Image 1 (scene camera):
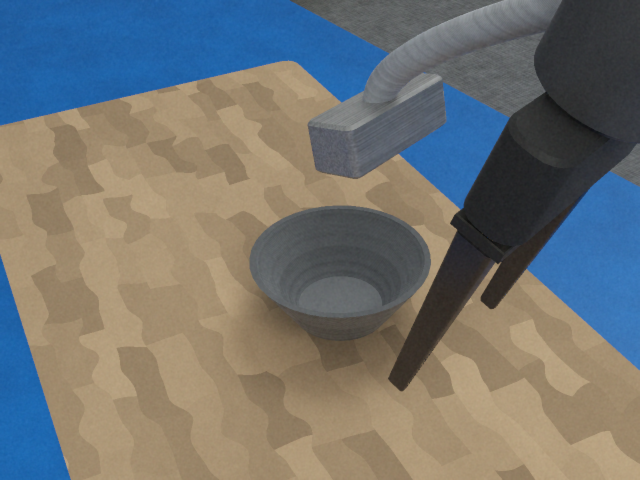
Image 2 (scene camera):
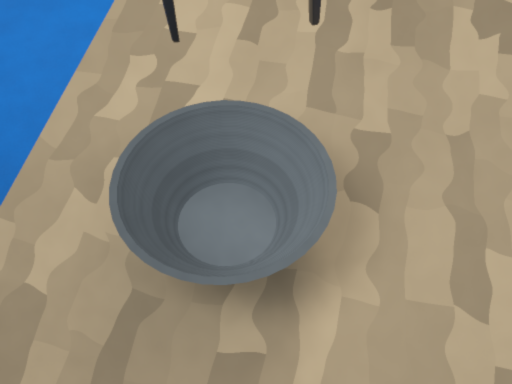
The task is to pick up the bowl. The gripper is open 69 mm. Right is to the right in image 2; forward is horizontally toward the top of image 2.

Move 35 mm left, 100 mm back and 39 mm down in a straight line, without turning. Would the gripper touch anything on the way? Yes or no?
Yes
